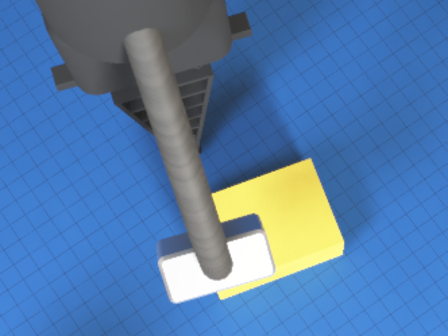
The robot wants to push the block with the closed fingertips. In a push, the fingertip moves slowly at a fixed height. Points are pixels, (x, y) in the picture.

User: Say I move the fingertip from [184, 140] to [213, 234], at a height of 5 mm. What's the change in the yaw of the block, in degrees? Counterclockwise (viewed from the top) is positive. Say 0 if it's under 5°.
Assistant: 27
